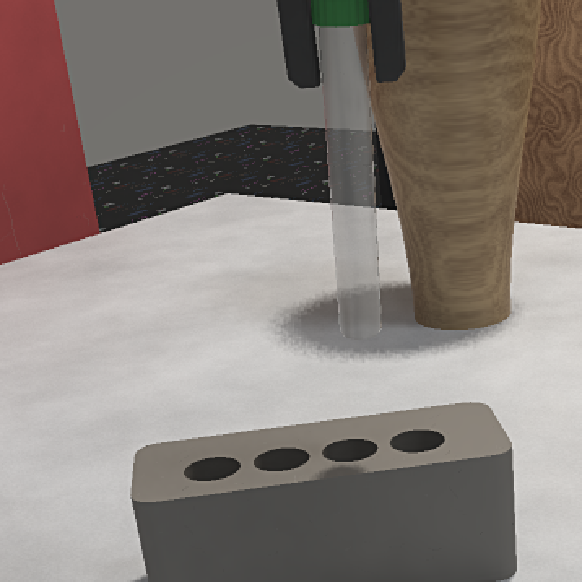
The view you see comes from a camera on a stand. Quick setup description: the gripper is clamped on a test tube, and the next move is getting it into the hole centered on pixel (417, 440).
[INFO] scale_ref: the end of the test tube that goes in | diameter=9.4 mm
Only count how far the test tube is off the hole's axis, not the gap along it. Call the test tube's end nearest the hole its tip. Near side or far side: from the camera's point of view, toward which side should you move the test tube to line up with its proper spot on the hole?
Far side
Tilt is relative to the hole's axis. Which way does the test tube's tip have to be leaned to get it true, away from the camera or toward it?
Toward
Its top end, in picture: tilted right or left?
right
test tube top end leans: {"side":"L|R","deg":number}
{"side":"R","deg":2}
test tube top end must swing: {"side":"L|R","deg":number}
{"side":"L","deg":2}
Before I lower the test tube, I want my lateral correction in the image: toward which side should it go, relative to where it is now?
The right.
